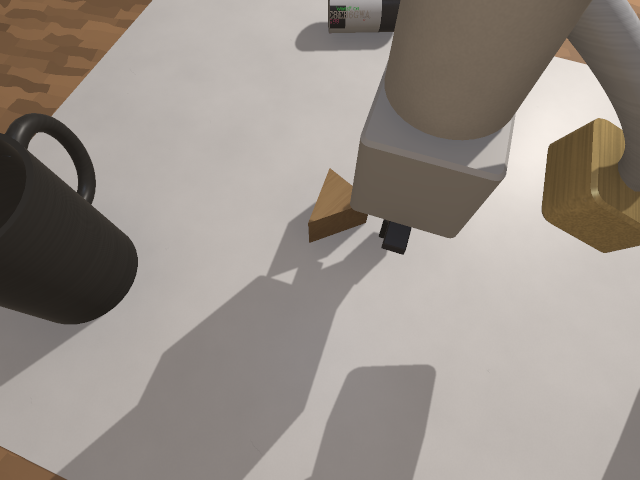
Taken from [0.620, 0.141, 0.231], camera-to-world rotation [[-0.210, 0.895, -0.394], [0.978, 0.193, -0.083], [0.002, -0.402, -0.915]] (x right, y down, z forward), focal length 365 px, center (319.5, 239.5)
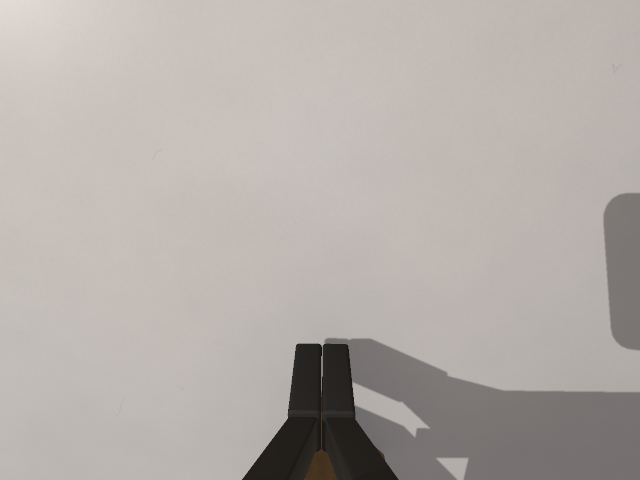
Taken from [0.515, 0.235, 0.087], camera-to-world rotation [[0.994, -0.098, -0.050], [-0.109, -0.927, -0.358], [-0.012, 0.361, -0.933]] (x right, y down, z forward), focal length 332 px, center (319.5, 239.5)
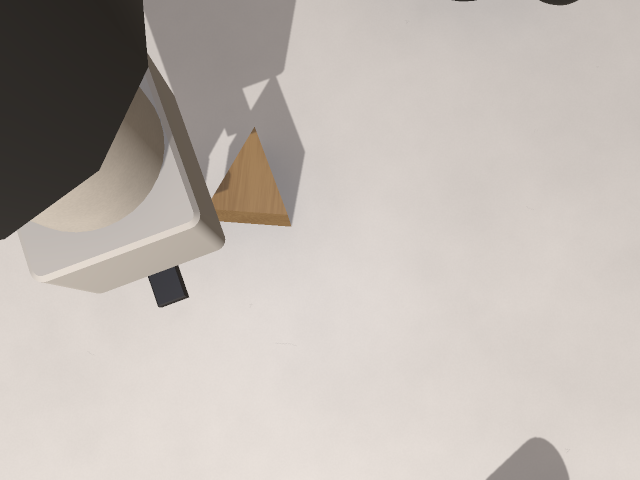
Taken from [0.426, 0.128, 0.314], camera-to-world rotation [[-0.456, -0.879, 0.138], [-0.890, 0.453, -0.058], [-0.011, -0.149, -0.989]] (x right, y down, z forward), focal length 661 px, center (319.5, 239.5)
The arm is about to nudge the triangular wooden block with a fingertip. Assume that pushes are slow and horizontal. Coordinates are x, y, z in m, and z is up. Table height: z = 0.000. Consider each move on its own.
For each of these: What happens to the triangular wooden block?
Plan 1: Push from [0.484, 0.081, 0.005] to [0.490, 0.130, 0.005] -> It slides, and turns clockwise by about 40° (seen from above).
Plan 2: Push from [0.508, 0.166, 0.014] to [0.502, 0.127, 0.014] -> It slides, and turns counterclockwise by about 25° (seen from above).
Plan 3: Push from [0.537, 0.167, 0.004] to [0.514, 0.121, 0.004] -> It slides, and turns clockwise by about 35° (seen from above).
